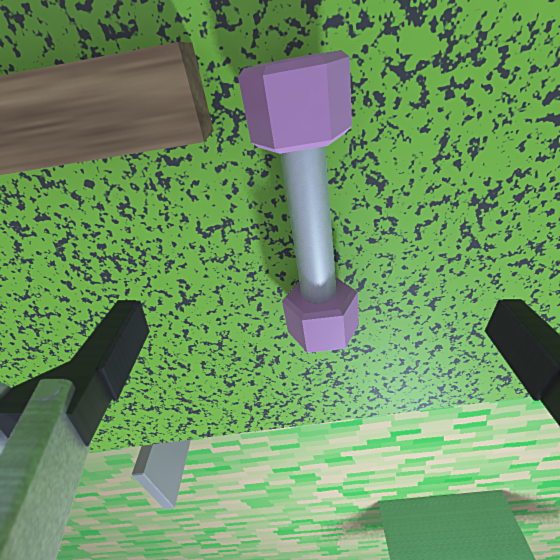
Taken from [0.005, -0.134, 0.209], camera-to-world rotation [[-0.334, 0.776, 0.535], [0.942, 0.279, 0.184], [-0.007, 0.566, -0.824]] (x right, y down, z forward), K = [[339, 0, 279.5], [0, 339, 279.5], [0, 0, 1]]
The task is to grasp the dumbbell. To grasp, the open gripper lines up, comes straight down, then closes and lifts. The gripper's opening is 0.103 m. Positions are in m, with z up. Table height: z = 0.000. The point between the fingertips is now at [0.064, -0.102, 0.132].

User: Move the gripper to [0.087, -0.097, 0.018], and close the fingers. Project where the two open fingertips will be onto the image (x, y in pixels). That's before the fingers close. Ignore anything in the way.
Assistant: [209, 224] and [377, 224]

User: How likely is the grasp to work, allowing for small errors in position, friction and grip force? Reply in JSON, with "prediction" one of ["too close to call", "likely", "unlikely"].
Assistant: {"prediction": "likely"}

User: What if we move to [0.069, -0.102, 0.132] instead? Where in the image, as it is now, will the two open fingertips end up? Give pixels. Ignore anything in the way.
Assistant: [143, 327] and [479, 327]

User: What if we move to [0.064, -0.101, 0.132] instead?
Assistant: [146, 317] and [492, 317]
